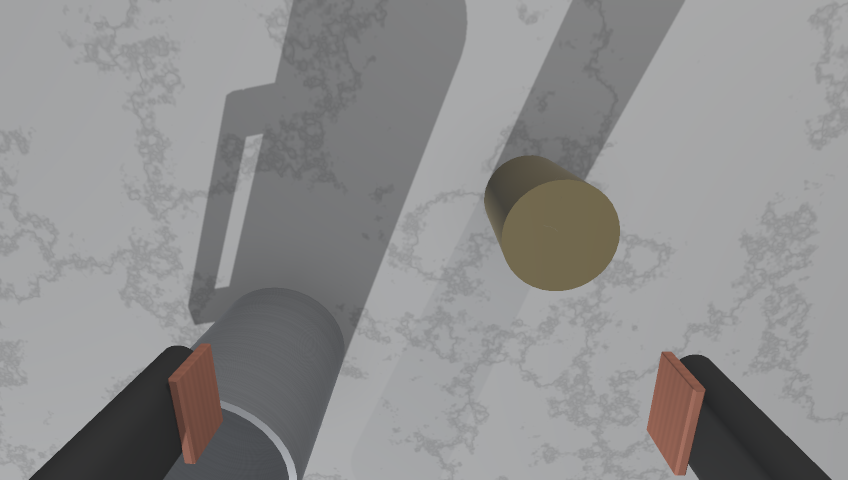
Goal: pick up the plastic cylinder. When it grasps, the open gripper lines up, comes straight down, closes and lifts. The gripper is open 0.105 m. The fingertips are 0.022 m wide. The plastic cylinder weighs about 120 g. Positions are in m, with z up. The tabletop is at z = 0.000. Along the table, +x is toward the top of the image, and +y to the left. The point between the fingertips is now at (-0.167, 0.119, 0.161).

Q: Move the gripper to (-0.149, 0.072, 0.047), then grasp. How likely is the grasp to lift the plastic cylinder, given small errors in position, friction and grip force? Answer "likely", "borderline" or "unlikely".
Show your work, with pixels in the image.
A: Open fingertips: (422, 203) and (648, 205)
Their height above the table: 0.047 m
Way in: clear.
The fingers overlap it by 0.026 m from their tips.
Width at the pads: 0.048 m
Once gripped, the pads press on it head-on.
Weight: about 120 g
Center of mass: (541, 214), 0.008 m horizontally from the middle of where it's gripped
The pads can hold that.
Answer: likely

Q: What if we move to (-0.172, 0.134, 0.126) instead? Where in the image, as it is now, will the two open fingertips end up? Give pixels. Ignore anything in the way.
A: (225, 328) and (552, 334)

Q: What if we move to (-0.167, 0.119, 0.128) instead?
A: (266, 318) and (605, 324)

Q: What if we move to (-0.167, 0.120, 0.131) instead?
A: (259, 323) and (604, 329)

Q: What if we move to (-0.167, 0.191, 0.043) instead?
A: (182, 235) and (393, 237)

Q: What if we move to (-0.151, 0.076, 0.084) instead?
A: (410, 229) and (681, 232)

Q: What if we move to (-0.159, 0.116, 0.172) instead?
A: (202, 382) and (695, 391)
